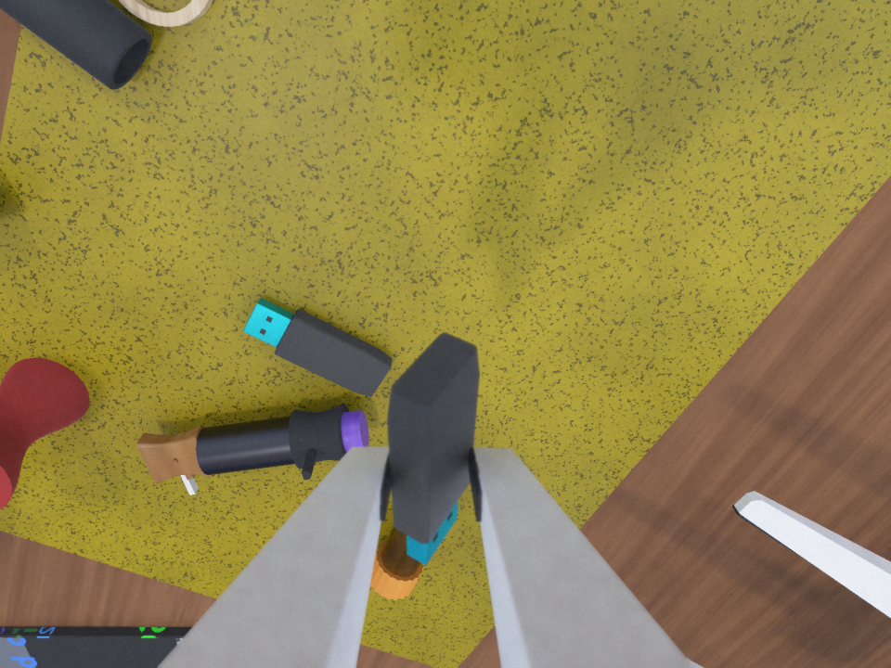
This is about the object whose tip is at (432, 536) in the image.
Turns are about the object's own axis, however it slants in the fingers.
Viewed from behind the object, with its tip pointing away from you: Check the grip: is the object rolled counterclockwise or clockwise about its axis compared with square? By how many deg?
clockwise, 31.7°
